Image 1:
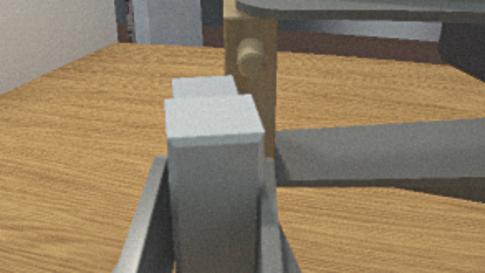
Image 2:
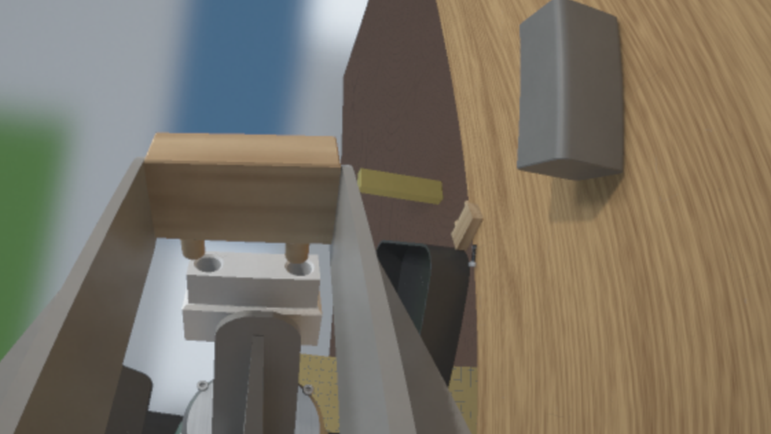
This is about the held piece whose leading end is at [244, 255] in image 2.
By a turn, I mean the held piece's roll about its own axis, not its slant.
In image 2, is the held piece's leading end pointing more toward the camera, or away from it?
Away
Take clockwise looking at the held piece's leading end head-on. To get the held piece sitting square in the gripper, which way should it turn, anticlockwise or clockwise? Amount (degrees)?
0°
